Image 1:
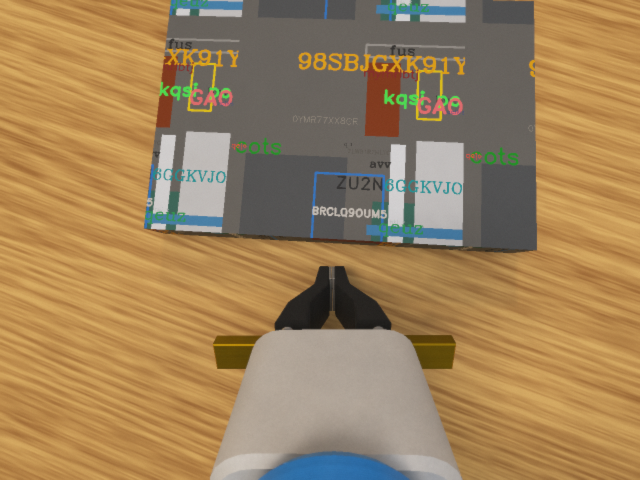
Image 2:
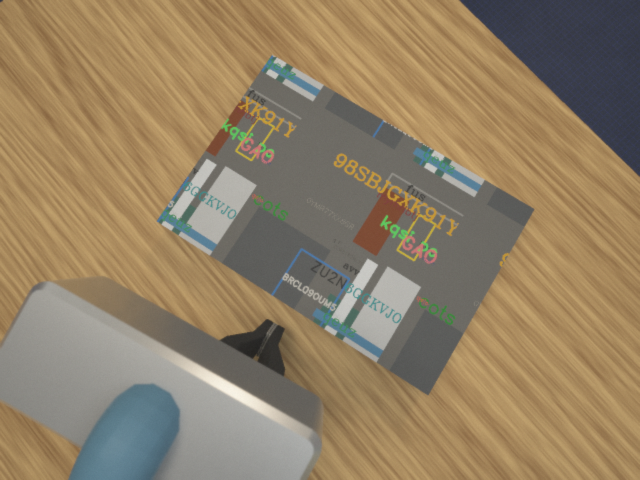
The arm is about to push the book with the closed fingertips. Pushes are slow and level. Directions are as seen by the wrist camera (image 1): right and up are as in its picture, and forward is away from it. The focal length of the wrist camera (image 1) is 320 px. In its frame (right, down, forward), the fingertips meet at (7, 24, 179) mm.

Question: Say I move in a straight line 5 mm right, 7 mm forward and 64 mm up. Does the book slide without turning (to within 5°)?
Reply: Yes

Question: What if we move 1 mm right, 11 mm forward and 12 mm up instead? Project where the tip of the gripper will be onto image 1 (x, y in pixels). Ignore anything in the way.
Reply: (332, 260)

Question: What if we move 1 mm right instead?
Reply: (334, 282)

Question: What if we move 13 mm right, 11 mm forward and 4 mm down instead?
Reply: (352, 286)
